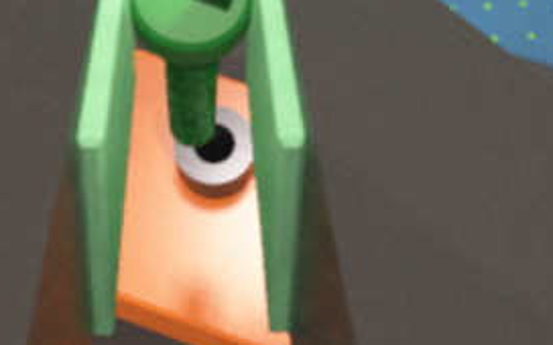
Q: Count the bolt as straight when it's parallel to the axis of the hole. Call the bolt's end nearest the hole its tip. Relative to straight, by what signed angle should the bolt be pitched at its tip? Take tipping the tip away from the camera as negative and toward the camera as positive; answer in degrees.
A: +3°
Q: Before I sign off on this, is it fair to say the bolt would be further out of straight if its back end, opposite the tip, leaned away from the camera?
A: No
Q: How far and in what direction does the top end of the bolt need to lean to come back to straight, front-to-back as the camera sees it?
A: 3° away from the camera
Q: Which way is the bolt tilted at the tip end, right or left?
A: Left
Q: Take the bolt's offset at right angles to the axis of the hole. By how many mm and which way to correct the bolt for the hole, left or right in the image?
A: 2.8 mm right
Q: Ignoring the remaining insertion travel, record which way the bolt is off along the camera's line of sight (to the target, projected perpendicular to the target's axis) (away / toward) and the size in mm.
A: Toward, 10.5 mm
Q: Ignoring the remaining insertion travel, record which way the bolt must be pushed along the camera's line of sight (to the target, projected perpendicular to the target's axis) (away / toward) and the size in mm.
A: Away, 10.5 mm
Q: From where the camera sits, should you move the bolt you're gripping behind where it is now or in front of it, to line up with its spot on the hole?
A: Behind
